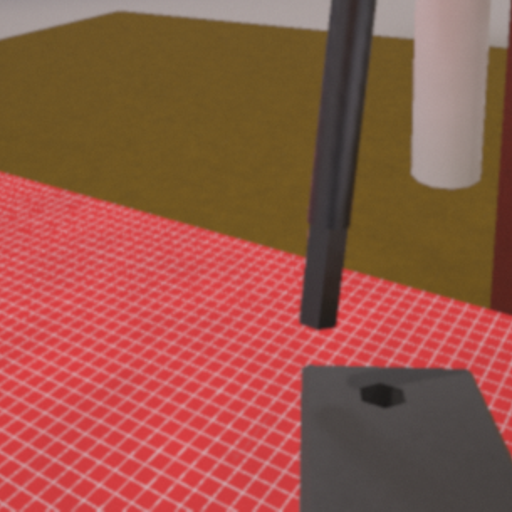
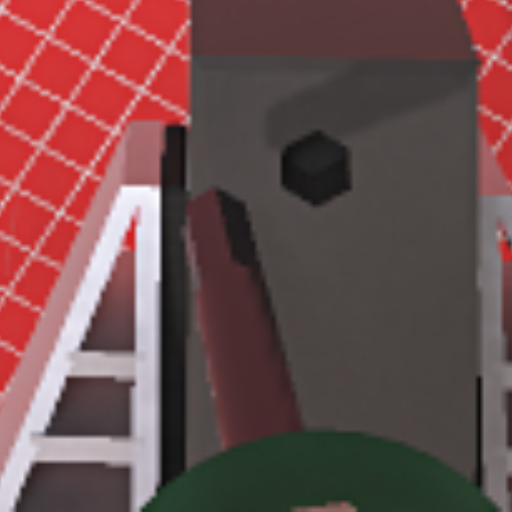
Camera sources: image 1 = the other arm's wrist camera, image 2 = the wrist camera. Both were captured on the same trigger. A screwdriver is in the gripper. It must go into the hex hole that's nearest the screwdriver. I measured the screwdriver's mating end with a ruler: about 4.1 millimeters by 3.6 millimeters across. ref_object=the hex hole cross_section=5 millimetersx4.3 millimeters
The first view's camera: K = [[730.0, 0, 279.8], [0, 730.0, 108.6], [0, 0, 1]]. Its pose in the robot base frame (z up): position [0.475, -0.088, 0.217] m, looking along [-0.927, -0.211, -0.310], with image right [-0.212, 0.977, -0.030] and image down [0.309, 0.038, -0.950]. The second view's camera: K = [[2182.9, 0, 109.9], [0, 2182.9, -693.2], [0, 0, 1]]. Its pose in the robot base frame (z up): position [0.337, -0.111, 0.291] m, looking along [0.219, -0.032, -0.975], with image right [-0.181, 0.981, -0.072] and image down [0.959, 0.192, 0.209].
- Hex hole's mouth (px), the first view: (382, 395)
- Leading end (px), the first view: (317, 322)
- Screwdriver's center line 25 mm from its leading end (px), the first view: (346, 65)
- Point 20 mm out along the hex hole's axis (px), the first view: (388, 194)
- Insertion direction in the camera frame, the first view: [-0.01, 0.99, 0.12]
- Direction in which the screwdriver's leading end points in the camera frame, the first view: [-0.10, 0.99, 0.14]
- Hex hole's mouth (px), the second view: (316, 168)
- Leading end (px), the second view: (214, 218)
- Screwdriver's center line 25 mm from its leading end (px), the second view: (266, 453)
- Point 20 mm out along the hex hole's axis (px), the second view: (338, 322)
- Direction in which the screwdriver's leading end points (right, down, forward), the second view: [-0.05, -0.03, 1.00]
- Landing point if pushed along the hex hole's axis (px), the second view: (212, 168)
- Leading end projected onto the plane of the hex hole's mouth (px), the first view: (316, 394)

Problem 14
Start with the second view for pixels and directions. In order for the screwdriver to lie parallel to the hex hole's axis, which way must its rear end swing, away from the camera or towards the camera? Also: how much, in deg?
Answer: Towards, 1°

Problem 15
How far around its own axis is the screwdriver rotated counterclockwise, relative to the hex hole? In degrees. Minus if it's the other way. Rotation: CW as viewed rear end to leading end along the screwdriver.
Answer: 0

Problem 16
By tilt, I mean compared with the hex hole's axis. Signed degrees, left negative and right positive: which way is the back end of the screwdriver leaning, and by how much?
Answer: +5°

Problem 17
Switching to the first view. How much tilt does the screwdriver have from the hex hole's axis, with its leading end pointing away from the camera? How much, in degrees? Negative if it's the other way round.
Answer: 0

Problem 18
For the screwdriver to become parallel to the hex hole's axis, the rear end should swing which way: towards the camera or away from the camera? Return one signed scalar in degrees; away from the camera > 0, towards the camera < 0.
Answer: 0
